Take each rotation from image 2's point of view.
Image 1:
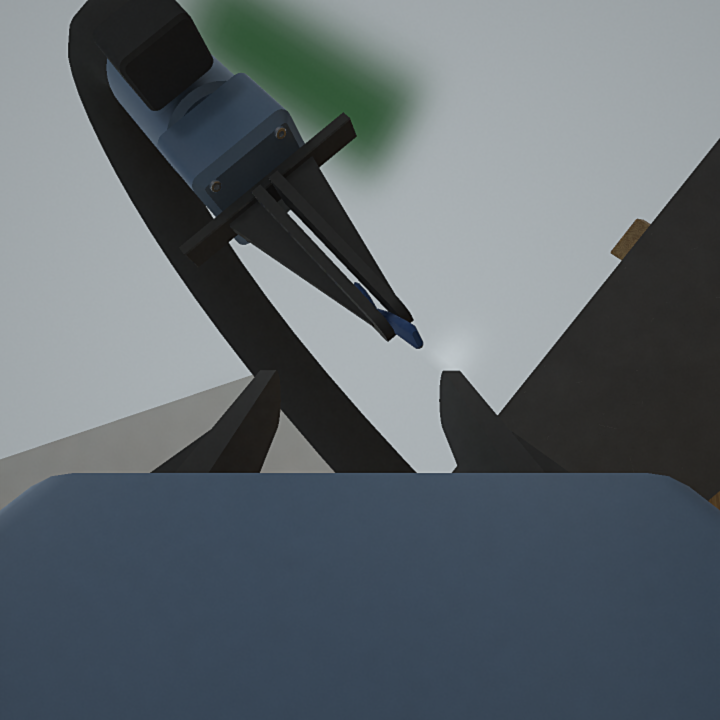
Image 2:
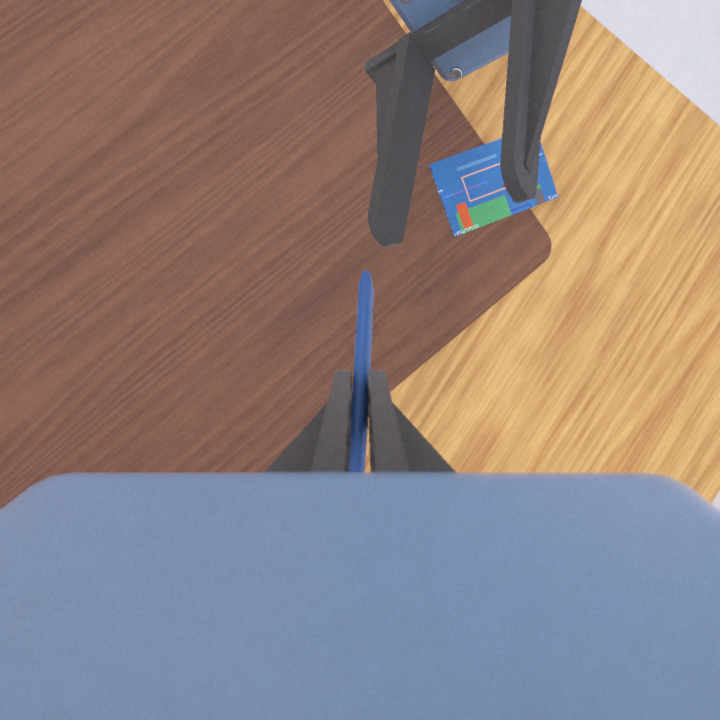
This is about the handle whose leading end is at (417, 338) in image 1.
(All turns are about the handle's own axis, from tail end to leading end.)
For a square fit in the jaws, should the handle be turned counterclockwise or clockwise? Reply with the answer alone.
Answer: Clockwise
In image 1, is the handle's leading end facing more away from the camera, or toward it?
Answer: Toward
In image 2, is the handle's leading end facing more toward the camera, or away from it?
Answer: Away
